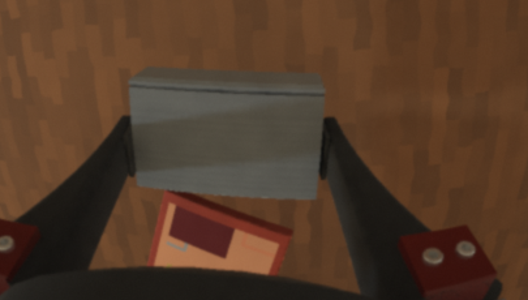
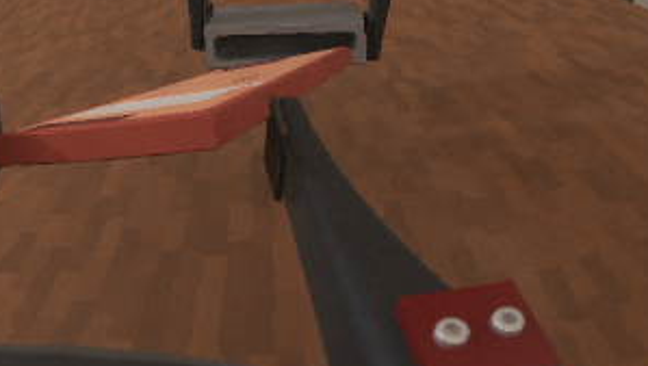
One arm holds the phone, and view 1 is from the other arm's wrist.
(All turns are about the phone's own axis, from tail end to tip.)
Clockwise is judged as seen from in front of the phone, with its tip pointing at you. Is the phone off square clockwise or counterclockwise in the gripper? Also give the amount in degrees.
12° clockwise
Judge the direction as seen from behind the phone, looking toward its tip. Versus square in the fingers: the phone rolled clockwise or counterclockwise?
Counterclockwise
